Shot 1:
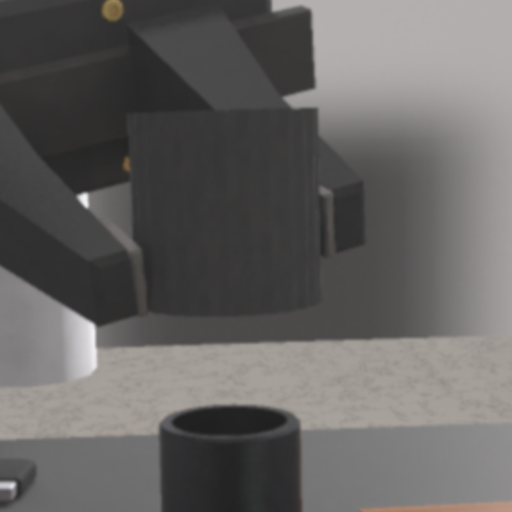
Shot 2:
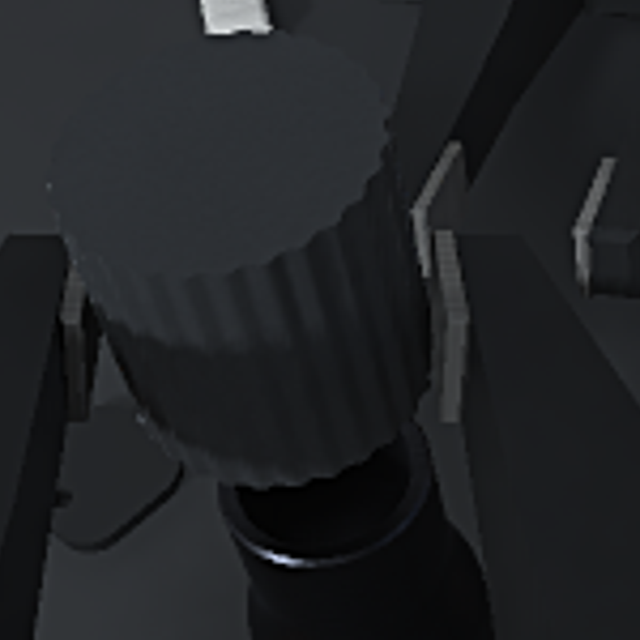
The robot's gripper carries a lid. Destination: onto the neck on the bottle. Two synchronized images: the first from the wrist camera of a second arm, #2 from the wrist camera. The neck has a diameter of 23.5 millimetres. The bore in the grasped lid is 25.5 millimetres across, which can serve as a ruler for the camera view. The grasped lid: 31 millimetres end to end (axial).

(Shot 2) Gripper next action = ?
It's lined up and straight, so guide it straight on.
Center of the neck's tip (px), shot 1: (229, 420)
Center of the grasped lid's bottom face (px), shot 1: (228, 301)
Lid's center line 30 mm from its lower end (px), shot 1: (223, 115)
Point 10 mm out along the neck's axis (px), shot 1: (228, 361)
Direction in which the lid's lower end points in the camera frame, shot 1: [0.03, 0.99, 0.15]
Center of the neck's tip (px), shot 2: (322, 471)
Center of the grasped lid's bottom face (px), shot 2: (284, 361)
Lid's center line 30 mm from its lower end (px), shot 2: (216, 150)
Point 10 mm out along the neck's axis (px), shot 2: (305, 418)
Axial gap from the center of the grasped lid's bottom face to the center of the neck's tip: 19.8 mm
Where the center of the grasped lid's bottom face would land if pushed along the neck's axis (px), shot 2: (320, 472)
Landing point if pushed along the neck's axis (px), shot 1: (231, 420)

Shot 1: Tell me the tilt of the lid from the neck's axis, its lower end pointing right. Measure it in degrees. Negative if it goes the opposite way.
0
